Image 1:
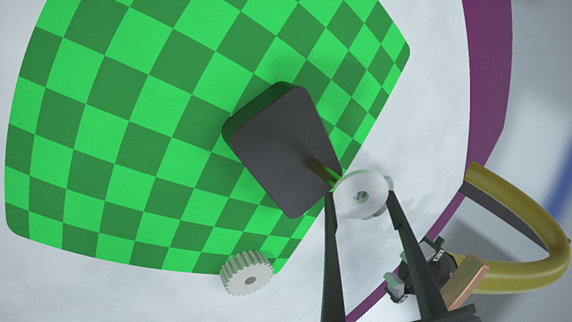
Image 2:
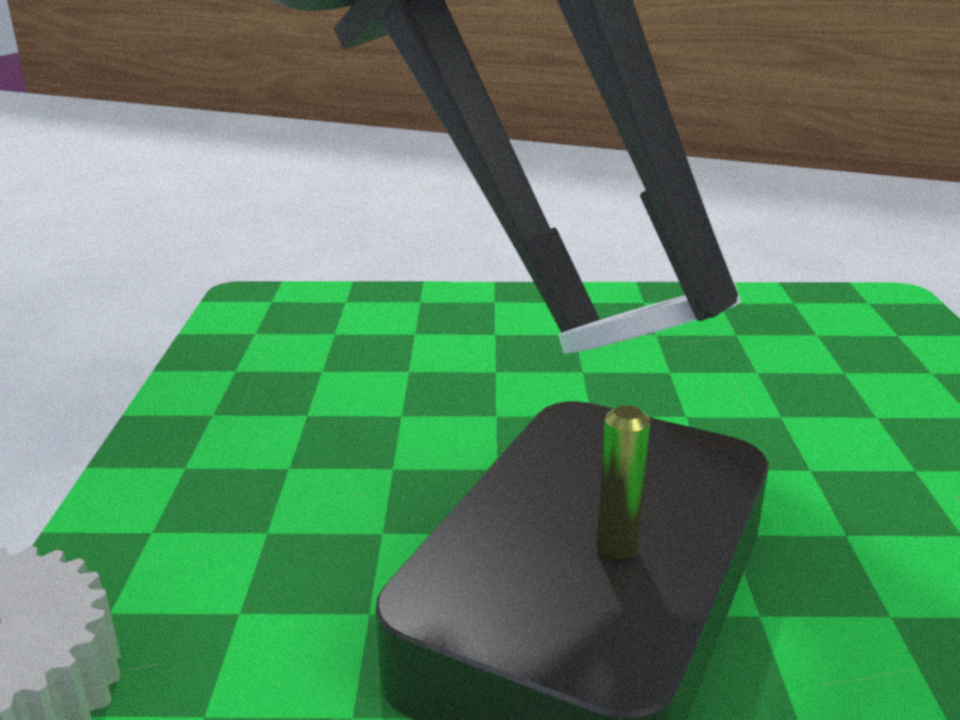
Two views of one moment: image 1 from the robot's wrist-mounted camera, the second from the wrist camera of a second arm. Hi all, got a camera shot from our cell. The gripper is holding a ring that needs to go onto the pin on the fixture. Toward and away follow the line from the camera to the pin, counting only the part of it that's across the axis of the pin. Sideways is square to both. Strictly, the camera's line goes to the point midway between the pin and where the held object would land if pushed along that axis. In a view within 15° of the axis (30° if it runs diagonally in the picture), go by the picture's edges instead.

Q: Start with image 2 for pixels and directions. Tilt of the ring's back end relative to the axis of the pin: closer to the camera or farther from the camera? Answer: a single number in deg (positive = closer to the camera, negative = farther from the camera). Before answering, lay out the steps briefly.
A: If it were straight, the ring would be seen about 65° from end-on
It's seen about 87° from end-on
Its back end leans 87 - 65 = 22° farther from the camera, so its leading end points closer to the camera
Answer: -22

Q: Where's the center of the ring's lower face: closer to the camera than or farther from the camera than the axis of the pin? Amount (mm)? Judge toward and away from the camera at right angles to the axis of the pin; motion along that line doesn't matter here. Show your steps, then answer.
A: Image 2: leading end at (650, 328), pin at (628, 412)
Image 1: leading end at (359, 193), pin at (340, 185)
Let g be the gap along the axis, d the offset away from image 2's camera, and s the offset to the right in image 2
s ≈ 3.2 mm
In image 2 it looks 17.9 mm out along the axis: 0.87 g + 0.5 d = 17.9
In image 1 it looks 13.1 mm out along the axis: 0.81 g - 0.58 d + 0.01 s = 13.1
Solving: g = 18.6 mm, d = 3.4 mm
Answer: 3.4 mm farther

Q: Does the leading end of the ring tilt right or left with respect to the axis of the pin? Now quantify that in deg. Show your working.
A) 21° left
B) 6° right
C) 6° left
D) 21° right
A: Leading end at (650, 328)
10 mm back along its center line: (637, 282)
If it were straight, that would be at (654, 283)
The difference has a component of 17.5 px left
At about 4.92 px/mm, that's 17.5 / 4.92 = 3.6 mm
Its back end leans asin(3.6 / 10) = 21° that way, so its leading end points right
Answer: D

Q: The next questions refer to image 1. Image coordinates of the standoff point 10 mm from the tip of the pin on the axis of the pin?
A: (350, 192)

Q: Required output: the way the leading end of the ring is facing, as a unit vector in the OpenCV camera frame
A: [0.00, -0.50, 0.87]

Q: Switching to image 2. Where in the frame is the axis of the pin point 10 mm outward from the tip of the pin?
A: (631, 371)

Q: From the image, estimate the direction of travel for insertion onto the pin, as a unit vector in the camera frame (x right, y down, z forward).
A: [0.00, 0.89, 0.46]

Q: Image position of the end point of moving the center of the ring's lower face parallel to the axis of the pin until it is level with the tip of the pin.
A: (643, 405)

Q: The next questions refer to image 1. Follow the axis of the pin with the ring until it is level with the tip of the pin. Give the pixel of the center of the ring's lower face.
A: (341, 180)

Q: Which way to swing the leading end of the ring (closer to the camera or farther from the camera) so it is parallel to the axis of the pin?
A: Closer

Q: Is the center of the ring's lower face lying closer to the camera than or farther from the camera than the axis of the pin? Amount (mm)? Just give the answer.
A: 3.5 mm closer
